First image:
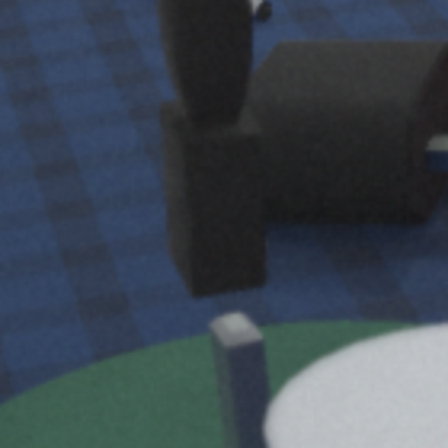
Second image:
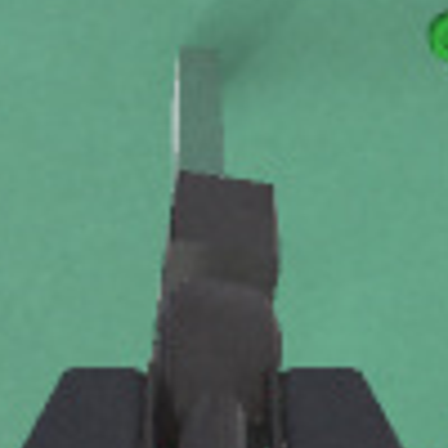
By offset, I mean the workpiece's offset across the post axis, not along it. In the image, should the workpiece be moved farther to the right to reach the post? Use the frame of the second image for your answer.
No
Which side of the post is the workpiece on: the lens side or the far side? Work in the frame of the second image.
the lens side
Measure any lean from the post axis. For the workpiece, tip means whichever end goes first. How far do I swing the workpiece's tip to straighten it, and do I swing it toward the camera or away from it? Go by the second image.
7°, toward the camera
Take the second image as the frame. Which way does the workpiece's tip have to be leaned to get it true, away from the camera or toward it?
Toward
